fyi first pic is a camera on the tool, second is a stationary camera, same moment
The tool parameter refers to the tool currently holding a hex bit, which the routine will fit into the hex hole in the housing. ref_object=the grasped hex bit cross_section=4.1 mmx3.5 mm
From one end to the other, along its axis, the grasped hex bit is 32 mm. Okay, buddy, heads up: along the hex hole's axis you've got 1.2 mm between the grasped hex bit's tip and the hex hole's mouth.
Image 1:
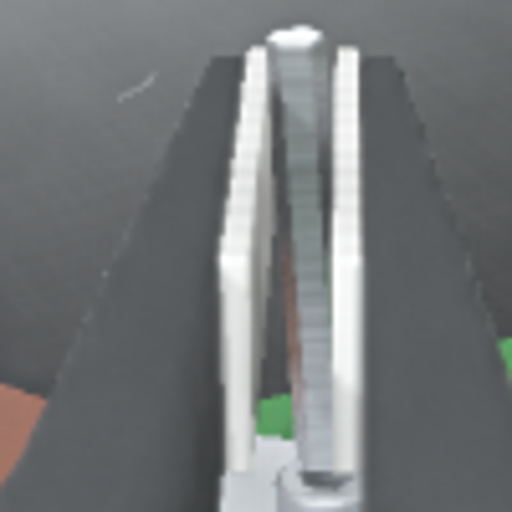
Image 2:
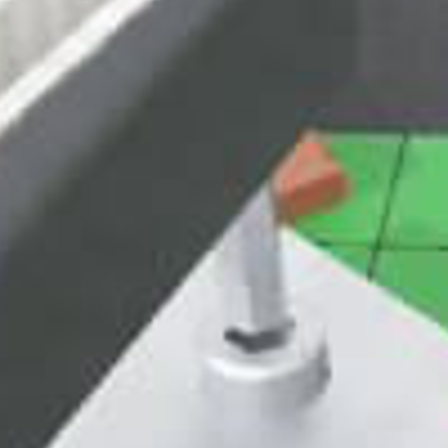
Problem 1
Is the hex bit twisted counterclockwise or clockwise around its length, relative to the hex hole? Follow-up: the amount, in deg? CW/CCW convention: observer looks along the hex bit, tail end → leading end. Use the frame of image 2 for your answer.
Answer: counterclockwise, 15°
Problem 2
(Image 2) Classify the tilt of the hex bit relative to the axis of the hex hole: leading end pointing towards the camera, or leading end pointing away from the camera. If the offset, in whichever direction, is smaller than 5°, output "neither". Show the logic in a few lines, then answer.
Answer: If it were straight, the hex bit would be seen about 50° from end-on
It's seen about 52° from end-on
Its tail end leans 52 - 50 = 2° away from the camera, so its leading end points towards the camera
Answer: neither
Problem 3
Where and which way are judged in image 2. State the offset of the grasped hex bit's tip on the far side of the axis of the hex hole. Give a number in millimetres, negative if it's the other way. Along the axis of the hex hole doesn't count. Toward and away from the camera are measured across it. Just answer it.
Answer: 0.0
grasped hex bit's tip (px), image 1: [325, 461]
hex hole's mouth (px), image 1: [326, 474]
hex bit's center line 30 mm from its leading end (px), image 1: [297, 67]
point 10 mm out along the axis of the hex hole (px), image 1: [323, 352]
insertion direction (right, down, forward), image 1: [0.02, 0.92, 0.39]
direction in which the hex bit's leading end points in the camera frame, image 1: [0.06, 0.93, 0.37]
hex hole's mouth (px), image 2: [260, 330]
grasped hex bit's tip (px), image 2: [256, 315]
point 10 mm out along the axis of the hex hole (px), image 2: [246, 193]
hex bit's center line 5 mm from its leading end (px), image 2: [247, 245]
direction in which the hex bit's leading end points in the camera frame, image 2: [0.00, 0.81, 0.58]
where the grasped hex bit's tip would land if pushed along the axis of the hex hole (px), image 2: [258, 330]
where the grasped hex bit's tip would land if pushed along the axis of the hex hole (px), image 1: [325, 475]
